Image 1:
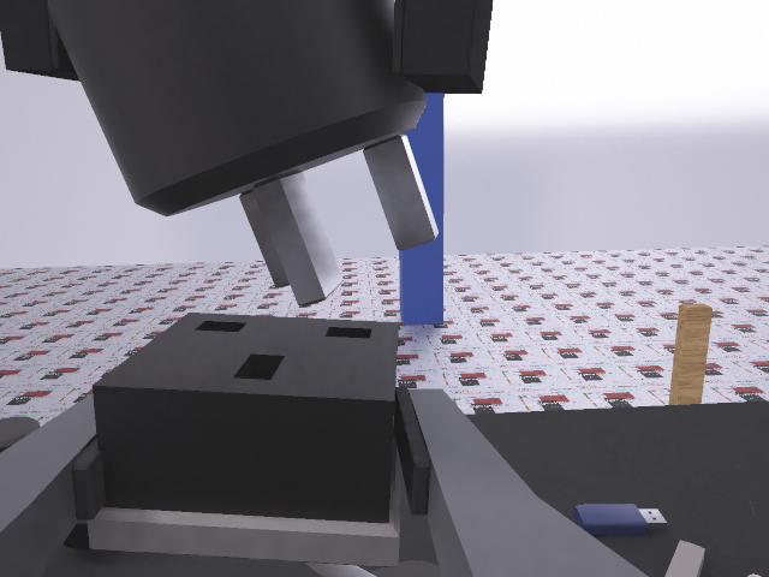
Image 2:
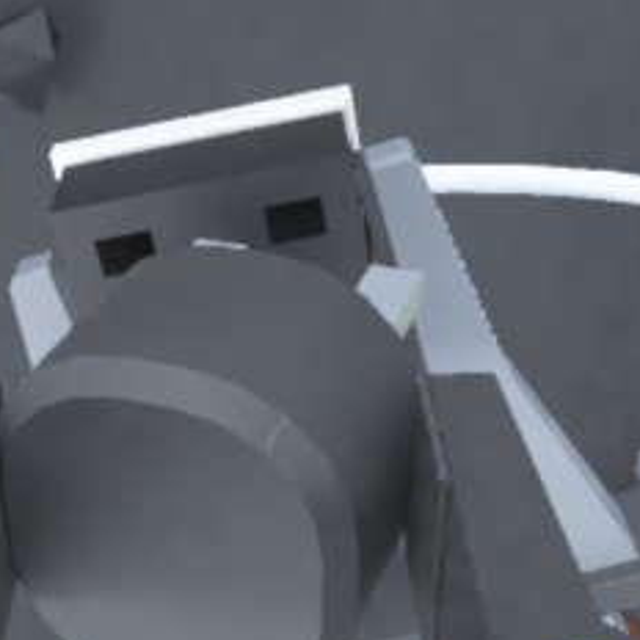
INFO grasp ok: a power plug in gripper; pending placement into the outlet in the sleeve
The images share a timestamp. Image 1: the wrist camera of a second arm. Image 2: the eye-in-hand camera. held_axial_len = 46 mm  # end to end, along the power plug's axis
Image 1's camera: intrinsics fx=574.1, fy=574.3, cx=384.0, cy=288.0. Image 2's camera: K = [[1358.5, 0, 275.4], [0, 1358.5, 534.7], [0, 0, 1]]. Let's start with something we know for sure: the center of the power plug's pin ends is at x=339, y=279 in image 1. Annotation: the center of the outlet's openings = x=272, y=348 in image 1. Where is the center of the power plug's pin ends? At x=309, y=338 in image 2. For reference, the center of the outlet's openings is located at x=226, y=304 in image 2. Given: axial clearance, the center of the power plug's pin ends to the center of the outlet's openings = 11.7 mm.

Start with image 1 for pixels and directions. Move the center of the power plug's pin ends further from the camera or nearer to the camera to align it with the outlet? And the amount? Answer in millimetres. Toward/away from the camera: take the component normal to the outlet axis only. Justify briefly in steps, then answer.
Image 1: tip at x=339, y=279, outlet at x=272, y=348
Image 2: tip at x=309, y=338, outlet at x=226, y=304
Let g be the gap along the axis, d the offset away from image 1's camera, and s the offset to the right in image 1
s ≈ 10.0 mm
In image 1 it looks 9.8 mm out along the axis: 0.94 g + 0.34 d - 0.02 s = 9.8
In image 2 it looks 3.8 mm out along the axis: 0.41 g - 0.84 d - 0.36 s = 3.8
Solving: g = 11.8 mm, d = -3.1 mm
So: Further, 3.1 mm
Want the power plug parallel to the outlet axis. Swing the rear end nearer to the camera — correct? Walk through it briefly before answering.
If it were straight, the power plug would be seen about 77° from end-on
It's seen about 80° from end-on
Its rear end leans 80 - 77 = 3° further from the camera, so its tip points nearer to the camera
So: Yes
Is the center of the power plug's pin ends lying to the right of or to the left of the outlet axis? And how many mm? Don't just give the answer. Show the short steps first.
Tip at x=339, y=279, outlet at x=272, y=348
Gap along the axis ≈ 11.7 mm
Pushed straight in, it lands at x=337, y=354
Its miss has a component of 65.5 px to the right
Scale that way ≈ 6.56 px/mm
Offset = 65.5 / 6.56 = 10.0 mm
So: Right, 10.0 mm
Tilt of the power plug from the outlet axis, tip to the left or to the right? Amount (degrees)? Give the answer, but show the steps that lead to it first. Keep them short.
Tip at x=339, y=279
30 mm back along its center line: x=262, y=76
If it were straight, that would be at x=343, y=63
The difference has a component of 81.3 px to the left
At about 7.45 px/mm, that's 81.3 / 7.45 = 10.9 mm
Its rear end leans asin(10.9 / 30) = 21° that way, so its tip points to the right
So: Right, 21°
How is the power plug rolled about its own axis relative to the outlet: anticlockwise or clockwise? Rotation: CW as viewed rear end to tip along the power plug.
Clockwise
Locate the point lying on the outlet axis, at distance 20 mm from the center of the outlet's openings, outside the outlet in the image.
x=270, y=219
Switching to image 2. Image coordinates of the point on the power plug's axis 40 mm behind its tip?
x=183, y=525
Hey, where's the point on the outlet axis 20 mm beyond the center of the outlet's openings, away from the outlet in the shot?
x=225, y=375
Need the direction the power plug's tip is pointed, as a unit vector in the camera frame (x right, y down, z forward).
[0.34, -0.59, 0.74]
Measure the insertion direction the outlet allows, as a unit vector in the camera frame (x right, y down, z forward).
[-0.02, -0.56, 0.83]
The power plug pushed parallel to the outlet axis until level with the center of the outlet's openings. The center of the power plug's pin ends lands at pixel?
x=305, y=298
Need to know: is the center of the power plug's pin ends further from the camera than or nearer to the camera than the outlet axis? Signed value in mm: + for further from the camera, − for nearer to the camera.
-0.5
